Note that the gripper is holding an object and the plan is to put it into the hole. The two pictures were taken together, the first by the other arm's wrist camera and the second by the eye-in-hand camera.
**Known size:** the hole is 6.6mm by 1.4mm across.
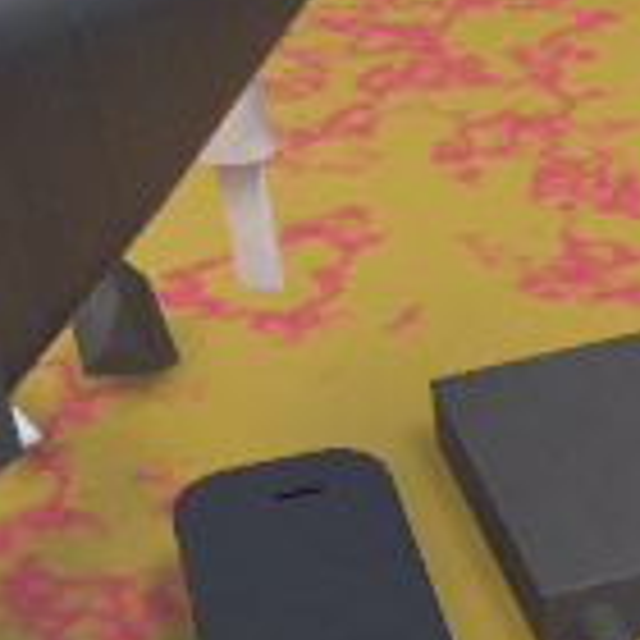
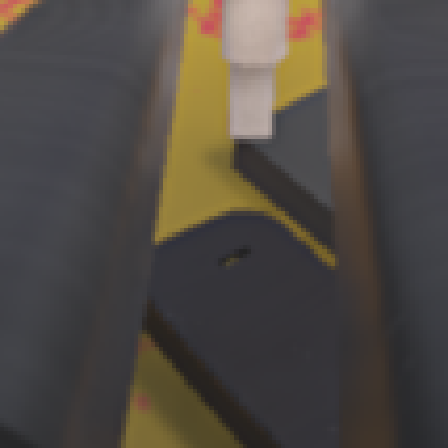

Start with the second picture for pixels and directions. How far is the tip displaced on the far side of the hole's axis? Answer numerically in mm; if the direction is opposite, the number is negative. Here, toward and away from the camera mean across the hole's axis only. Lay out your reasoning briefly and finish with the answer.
The second picture: tip at [249, 135], hole at [234, 256]
The first picture: tip at [262, 285], hole at [299, 493]
Let g be the gap along the axis, d the offset away from the second picture's camera, and s the offset to the right in the second picture
s ≈ -0.8 mm
In the second picture it looks 18.5 mm out along the axis: 0.64 g + 0.77 d = 18.5
In the first picture it looks 0.0 mm across the axis (right is positive): 0.65 d + 0.76 s = 0.0
Solving: g = 27.8 mm, d = 0.9 mm
So: +0.9
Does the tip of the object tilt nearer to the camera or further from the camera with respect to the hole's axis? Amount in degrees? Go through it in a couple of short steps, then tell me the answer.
If it were straight, the object would be seen about 47° from end-on
It's seen about 52° from end-on
Its back end leans 52 - 47 = 5° further from the camera, so its tip points nearer to the camera
So: nearer, 5°
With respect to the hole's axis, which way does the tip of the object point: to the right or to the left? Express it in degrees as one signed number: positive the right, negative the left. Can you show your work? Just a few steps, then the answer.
Tip at [249, 135]
20 mm back along its center line: [254, 22]
If it were straight, that would be at [266, 30]
The difference has a component of 12.6 px to the left
At about 7.27 px/mm, that's 12.6 / 7.27 = 1.7 mm
Its back end leans asin(1.7 / 20) = 5° that way, so its tip points to the right
So: +5
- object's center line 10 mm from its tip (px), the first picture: [245, 199]
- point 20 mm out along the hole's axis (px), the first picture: [273, 349]
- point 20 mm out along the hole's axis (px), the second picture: [248, 175]
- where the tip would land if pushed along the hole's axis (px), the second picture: [230, 251]
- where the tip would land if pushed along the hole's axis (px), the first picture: [299, 487]
